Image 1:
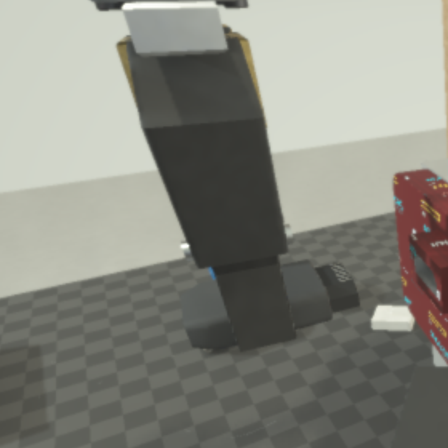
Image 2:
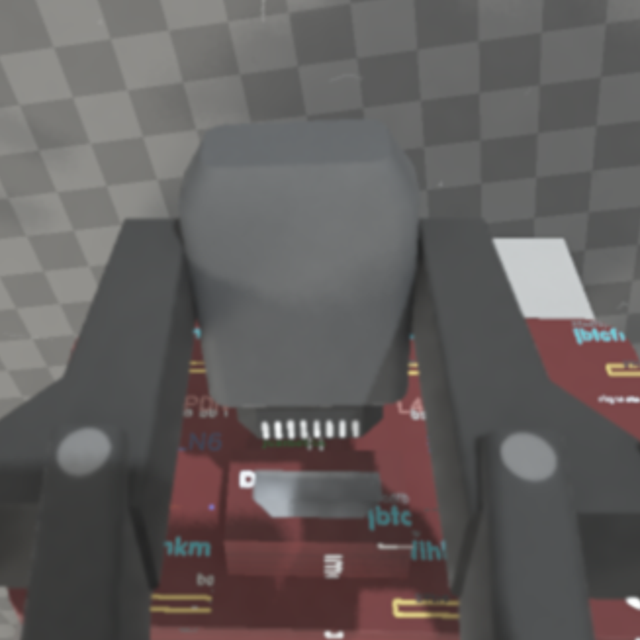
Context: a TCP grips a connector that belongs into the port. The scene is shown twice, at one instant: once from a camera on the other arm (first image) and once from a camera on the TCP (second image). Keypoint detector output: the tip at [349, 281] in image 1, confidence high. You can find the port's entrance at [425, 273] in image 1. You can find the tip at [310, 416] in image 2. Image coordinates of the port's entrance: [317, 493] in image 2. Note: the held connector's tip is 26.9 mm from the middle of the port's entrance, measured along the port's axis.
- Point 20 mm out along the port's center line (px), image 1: [369, 284]
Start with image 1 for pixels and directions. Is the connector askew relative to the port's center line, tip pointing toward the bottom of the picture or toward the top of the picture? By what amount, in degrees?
2° up
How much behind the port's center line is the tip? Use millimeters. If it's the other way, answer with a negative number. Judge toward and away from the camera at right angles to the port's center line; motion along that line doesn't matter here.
-3
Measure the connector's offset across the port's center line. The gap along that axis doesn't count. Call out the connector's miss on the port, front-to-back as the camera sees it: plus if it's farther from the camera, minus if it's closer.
-3 mm
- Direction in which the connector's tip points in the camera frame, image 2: [0.07, 0.80, 0.60]
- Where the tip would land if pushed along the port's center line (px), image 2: [310, 512]
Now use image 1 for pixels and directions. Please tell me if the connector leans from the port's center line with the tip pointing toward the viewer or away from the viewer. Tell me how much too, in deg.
1° away
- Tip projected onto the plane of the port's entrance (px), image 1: [425, 265]
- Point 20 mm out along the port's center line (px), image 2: [318, 424]
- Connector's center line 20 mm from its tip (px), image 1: [287, 296]
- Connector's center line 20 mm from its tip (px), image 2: [305, 322]
